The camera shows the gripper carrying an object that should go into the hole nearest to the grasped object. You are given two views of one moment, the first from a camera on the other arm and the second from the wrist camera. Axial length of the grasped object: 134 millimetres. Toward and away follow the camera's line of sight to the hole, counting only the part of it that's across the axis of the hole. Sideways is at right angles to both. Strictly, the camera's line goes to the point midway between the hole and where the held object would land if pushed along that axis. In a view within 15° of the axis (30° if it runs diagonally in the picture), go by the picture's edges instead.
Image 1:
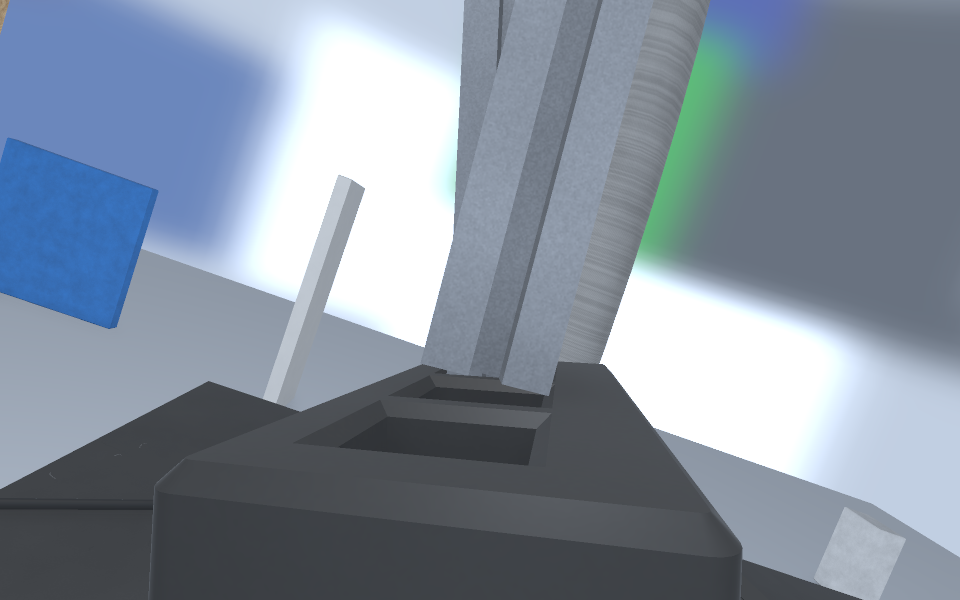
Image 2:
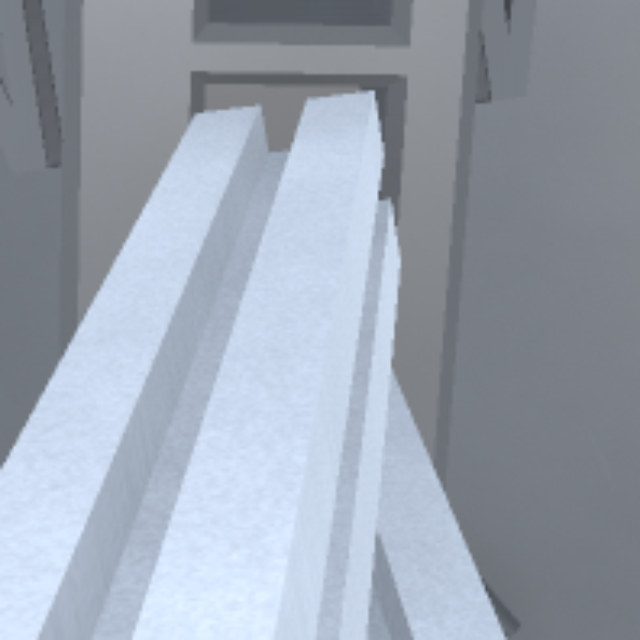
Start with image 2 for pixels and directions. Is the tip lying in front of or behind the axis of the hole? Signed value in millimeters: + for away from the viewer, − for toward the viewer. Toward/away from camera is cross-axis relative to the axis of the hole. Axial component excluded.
0.1
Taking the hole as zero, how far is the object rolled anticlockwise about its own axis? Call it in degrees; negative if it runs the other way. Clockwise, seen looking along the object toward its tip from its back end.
12
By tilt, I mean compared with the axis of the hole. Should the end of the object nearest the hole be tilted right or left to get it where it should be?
left
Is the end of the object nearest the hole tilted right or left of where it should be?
right
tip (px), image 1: [481, 369]
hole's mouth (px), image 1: [481, 389]
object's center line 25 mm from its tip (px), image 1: [519, 226]
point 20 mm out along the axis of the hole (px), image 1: [486, 271]
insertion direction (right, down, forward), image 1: [-0.05, 1.00, -0.01]
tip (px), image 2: [298, 187]
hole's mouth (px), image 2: [294, 176]
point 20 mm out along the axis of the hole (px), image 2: [317, 236]
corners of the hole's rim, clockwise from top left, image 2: [207, 88], [390, 91], [379, 263], [200, 260]
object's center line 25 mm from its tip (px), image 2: [275, 266]
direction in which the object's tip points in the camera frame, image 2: [0.21, -0.25, 0.95]
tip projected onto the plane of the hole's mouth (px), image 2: [294, 178]
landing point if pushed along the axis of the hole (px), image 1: [481, 389]
